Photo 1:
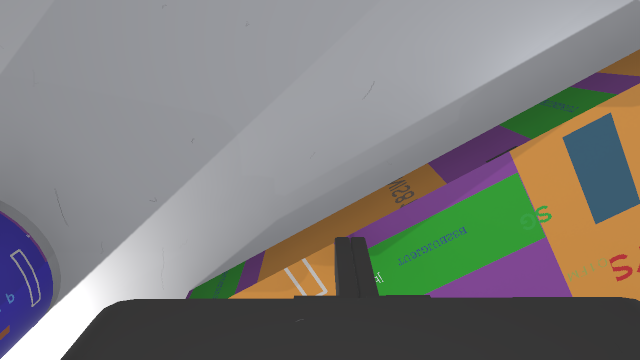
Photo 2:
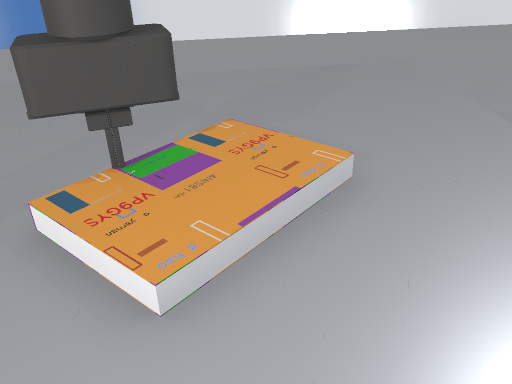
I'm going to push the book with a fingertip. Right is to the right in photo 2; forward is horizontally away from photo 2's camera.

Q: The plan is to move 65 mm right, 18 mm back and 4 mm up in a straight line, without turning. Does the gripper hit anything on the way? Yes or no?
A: No
